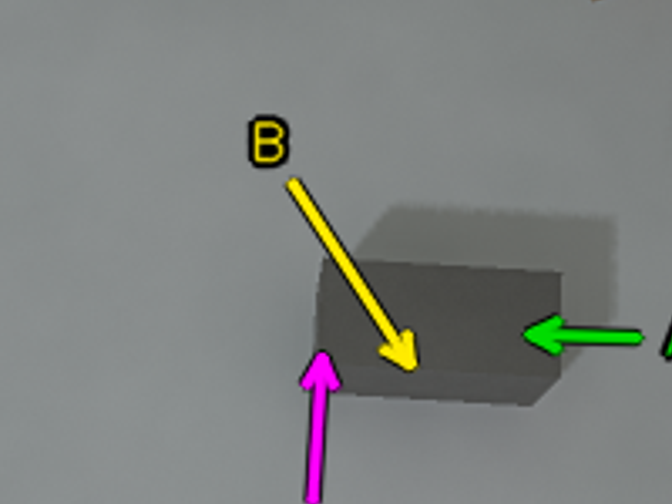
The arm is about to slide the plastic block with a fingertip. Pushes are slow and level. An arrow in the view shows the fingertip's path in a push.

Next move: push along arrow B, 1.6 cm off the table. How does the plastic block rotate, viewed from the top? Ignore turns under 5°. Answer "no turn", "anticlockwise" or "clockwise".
anticlockwise
